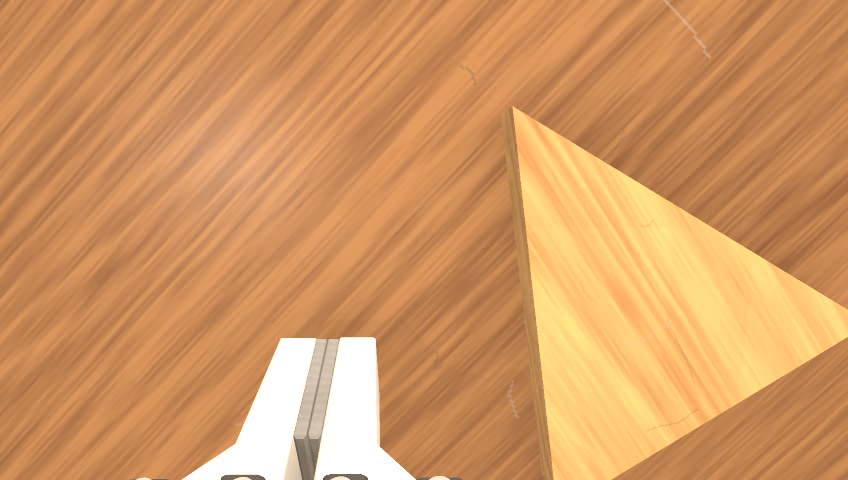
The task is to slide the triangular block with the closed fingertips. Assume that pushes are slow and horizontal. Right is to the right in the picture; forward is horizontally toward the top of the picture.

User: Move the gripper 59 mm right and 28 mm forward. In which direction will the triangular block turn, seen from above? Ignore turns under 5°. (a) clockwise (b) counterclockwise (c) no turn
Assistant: a
